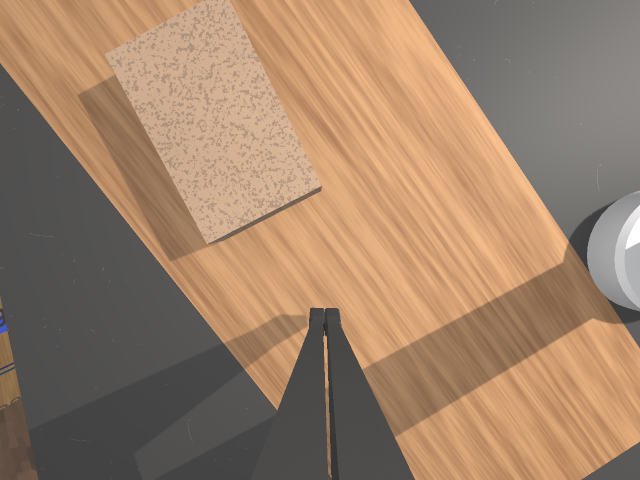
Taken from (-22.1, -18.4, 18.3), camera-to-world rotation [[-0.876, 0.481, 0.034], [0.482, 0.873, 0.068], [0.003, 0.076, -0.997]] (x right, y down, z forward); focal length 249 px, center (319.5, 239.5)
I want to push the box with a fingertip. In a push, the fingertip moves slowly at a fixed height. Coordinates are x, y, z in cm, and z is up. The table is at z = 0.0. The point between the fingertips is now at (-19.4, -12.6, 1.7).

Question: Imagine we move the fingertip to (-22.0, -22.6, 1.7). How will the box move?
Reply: It slides, and turns counterclockwise by about 10° (seen from above).

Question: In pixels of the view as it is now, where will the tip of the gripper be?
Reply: (286, 164)

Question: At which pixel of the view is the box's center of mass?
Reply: (223, 129)
